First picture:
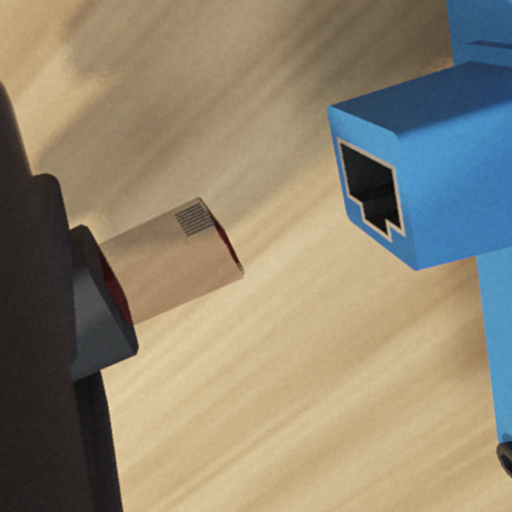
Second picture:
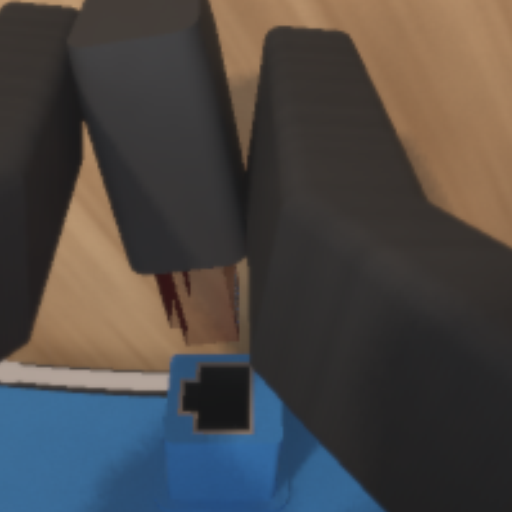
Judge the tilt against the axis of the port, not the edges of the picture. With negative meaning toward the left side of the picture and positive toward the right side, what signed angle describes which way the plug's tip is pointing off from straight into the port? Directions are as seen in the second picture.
+10°

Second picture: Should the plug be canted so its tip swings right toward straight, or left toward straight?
Left

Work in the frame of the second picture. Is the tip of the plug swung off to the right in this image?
Yes.

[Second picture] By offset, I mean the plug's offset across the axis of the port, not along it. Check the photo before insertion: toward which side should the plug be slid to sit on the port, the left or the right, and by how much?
The right, 1.5 mm

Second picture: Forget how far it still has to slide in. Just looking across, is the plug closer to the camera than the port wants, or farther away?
farther away
